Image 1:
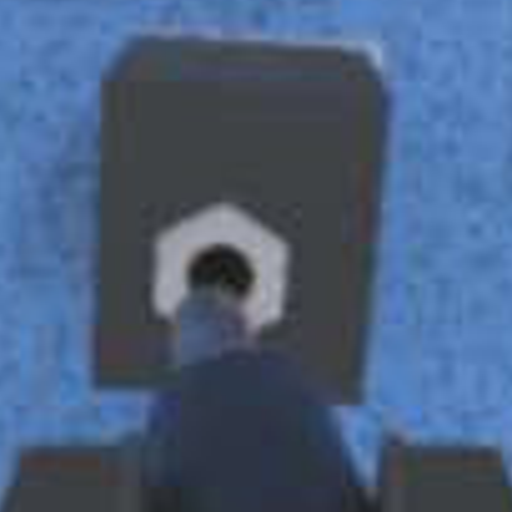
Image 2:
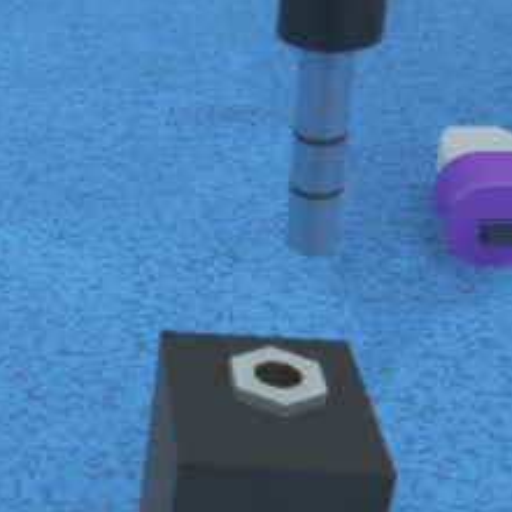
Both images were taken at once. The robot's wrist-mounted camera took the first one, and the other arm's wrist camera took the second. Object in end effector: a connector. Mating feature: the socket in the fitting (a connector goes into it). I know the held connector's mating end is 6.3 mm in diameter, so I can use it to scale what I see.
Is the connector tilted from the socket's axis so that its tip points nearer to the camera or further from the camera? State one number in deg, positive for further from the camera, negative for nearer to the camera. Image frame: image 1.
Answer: 4.0

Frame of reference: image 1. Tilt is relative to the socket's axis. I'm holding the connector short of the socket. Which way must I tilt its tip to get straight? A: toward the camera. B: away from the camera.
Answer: A

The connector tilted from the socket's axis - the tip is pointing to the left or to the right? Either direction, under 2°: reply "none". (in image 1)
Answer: left

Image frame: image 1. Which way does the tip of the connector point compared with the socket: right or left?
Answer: Left

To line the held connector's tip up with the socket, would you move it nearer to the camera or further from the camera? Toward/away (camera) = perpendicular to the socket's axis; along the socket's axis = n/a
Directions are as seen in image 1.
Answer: further

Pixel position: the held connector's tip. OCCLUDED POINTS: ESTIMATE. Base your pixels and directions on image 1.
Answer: (209, 321)

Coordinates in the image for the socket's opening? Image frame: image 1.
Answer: (220, 277)

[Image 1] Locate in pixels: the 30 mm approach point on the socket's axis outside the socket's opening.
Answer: (210, 386)

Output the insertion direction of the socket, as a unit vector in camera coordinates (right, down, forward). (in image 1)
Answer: [0.00, -0.36, 0.93]

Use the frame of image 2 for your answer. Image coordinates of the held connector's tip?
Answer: (309, 247)

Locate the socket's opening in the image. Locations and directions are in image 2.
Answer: (278, 374)

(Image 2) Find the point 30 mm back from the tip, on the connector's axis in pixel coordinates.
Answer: (329, 31)

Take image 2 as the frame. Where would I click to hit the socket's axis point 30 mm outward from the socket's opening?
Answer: (312, 182)

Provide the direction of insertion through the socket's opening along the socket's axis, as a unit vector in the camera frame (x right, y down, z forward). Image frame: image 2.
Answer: [-0.02, 0.87, 0.49]

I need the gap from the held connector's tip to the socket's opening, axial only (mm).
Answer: 22 mm

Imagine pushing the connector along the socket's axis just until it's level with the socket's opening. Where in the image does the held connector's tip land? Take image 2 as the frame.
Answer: (284, 385)

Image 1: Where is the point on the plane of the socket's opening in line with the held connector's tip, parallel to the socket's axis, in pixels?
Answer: (216, 251)

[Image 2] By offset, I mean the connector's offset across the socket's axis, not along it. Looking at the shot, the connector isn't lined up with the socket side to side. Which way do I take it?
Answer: Left

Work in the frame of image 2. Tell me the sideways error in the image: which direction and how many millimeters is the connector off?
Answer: Right, 1 mm

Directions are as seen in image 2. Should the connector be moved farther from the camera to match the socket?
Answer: Yes
